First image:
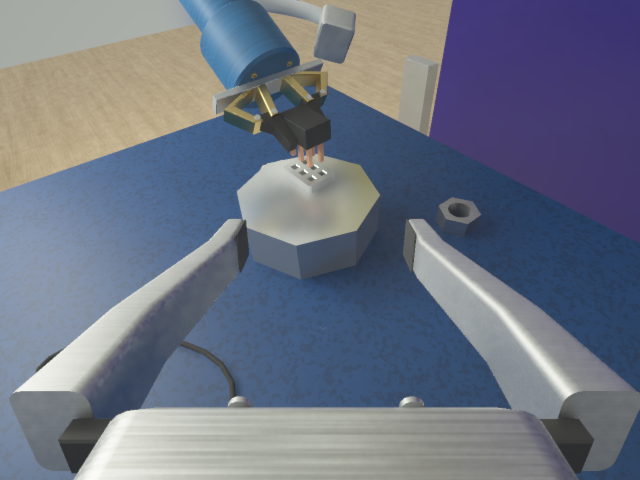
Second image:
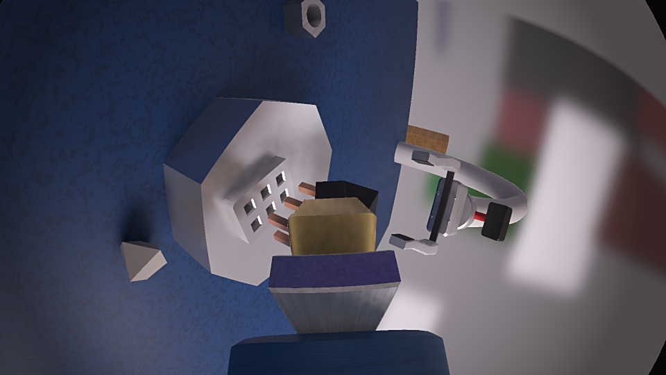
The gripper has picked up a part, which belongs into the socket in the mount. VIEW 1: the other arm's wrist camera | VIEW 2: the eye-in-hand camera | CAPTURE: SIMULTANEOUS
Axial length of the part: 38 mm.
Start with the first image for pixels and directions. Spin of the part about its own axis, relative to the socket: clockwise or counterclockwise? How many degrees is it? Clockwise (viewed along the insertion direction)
0 degrees
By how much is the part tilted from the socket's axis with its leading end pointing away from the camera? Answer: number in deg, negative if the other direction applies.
0
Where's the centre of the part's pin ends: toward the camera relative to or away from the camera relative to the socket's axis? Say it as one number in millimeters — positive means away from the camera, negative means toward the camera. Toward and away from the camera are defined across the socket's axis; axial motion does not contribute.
-0.3
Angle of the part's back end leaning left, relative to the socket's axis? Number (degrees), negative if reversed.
0
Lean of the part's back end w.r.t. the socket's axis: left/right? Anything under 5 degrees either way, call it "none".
none
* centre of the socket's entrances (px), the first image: (308, 169)
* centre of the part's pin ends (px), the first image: (307, 157)
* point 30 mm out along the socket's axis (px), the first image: (305, 139)
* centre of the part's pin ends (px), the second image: (288, 210)
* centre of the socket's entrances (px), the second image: (268, 201)
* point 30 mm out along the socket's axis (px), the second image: (317, 222)
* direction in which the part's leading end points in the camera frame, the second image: [-0.87, -0.29, 0.41]
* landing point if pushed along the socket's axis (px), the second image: (268, 201)
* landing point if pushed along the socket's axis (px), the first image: (308, 170)
